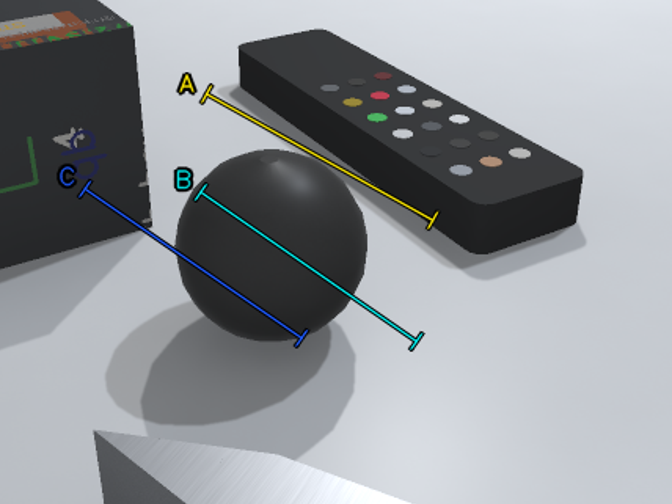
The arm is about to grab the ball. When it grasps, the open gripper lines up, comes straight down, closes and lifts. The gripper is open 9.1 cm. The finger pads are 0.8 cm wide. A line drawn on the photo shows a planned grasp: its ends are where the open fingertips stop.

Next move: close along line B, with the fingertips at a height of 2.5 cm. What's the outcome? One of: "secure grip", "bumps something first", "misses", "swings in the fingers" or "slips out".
secure grip
